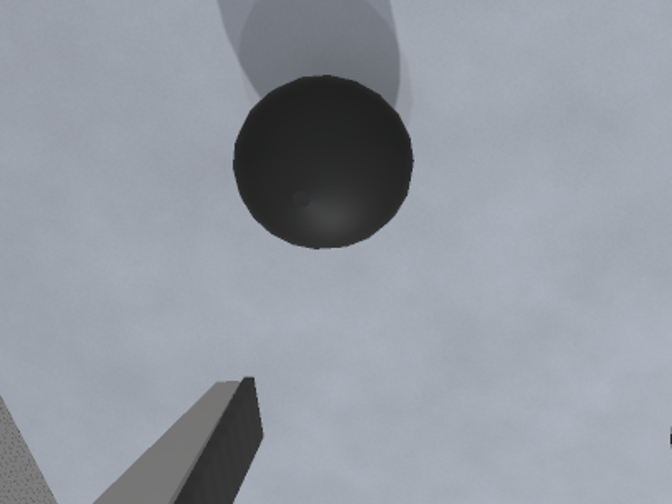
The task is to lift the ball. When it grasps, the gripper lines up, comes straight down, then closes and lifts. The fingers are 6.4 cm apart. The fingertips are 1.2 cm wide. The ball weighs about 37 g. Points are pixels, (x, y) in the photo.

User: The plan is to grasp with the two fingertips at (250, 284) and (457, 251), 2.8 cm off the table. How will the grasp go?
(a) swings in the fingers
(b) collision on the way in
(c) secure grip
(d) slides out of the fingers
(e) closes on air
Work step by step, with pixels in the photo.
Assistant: Way in: clear.
Between the pads: nothing. They close 0.3 cm to the side of it.
Answer: e
